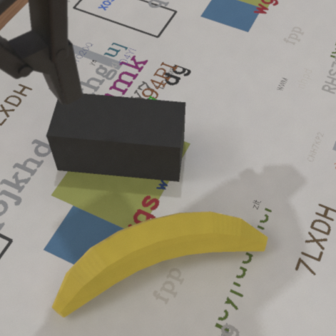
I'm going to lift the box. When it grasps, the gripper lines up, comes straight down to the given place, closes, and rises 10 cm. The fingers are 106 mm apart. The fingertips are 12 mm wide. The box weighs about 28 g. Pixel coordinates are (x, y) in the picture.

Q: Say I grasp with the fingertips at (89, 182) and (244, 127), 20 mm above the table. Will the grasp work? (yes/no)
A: no
